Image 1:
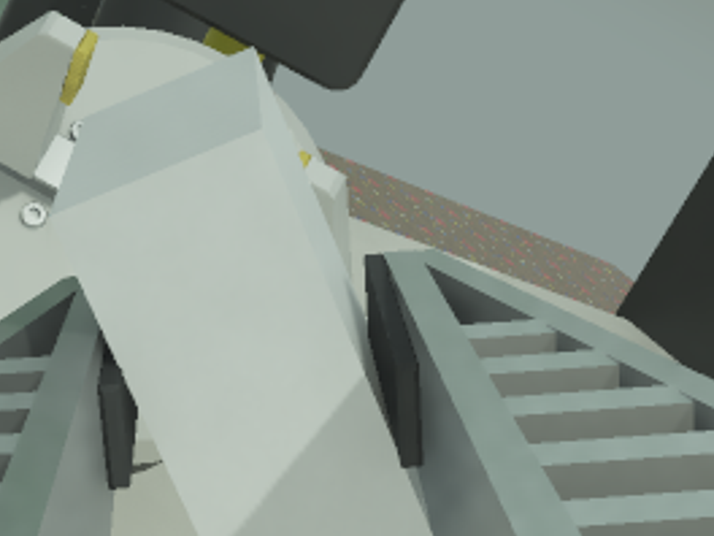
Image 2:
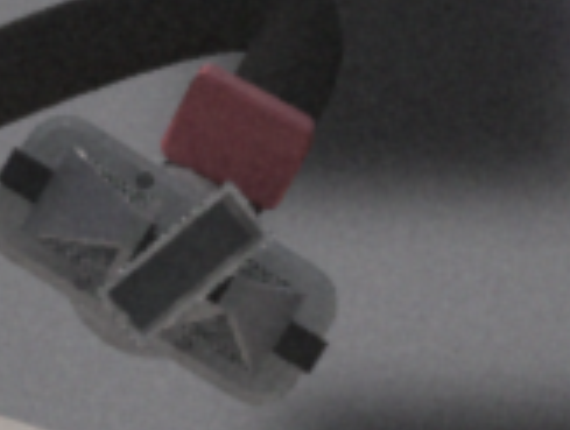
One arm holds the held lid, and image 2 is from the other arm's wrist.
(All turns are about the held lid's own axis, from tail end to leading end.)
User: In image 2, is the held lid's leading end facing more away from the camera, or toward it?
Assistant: Toward

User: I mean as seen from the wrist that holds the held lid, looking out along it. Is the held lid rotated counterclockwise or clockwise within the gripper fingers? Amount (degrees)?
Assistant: 18.4 deg counterclockwise
